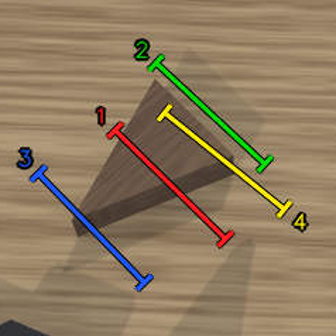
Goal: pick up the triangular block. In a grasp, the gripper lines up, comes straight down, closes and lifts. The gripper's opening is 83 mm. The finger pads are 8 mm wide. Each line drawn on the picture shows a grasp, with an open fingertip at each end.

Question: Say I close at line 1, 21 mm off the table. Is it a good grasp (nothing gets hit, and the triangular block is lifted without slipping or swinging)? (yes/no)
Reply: yes
